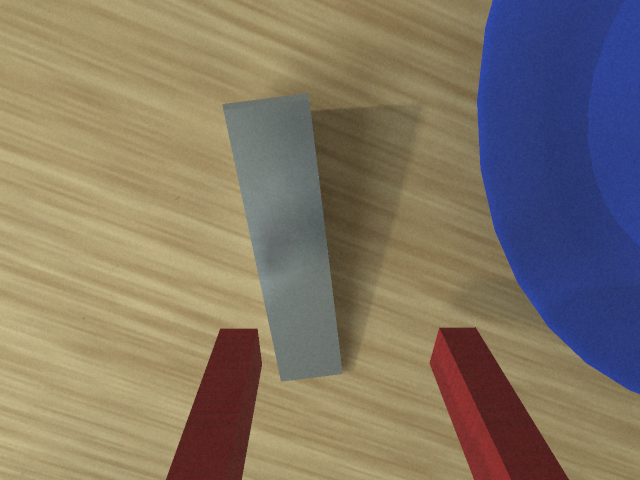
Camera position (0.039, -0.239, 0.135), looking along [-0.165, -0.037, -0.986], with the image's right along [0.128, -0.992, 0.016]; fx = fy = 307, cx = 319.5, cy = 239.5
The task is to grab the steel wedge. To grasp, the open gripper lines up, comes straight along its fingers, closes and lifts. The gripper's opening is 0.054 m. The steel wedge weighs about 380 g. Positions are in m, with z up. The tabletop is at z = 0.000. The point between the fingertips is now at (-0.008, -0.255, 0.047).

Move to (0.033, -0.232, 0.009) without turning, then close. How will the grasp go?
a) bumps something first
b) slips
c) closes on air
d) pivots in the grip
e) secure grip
e

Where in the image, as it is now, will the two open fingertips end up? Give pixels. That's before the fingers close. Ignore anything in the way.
(227, 200) and (360, 200)

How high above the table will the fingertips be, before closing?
0.009 m

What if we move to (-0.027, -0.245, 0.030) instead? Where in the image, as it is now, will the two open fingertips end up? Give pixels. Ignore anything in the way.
(235, 367) and (379, 366)

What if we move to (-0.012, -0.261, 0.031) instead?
(280, 337) and (428, 336)

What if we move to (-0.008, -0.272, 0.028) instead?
(314, 325) and (458, 324)
